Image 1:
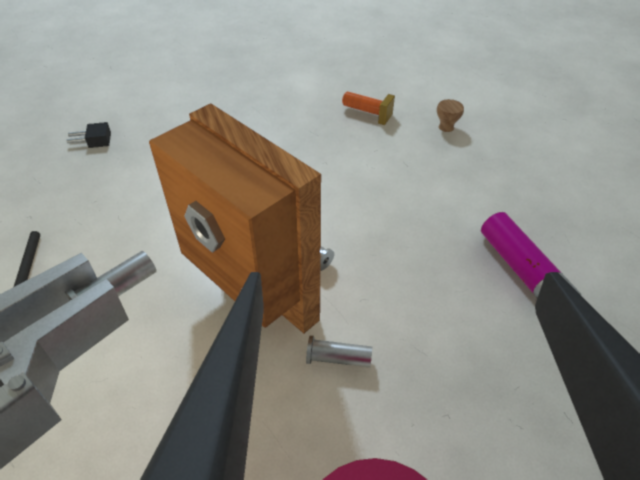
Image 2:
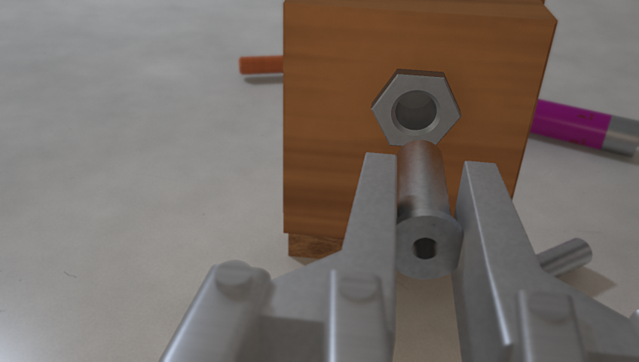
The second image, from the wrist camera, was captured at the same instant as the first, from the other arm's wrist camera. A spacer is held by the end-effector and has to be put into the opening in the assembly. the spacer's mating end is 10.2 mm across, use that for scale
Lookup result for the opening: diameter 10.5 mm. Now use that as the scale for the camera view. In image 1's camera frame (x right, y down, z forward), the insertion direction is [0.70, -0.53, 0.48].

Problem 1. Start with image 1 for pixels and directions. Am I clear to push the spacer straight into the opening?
Yes. It's lined up and straight, so push it straight in.
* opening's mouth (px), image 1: (200, 229)
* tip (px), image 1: (148, 261)
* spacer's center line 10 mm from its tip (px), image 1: (126, 275)
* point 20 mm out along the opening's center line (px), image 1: (159, 255)
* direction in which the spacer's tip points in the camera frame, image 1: [0.70, -0.53, 0.48]
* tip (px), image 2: (419, 160)
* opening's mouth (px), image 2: (416, 113)
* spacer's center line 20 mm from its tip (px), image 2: (422, 212)
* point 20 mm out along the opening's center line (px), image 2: (418, 150)
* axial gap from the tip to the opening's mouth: 25 mm
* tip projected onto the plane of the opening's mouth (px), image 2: (416, 113)
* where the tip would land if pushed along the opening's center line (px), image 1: (200, 229)
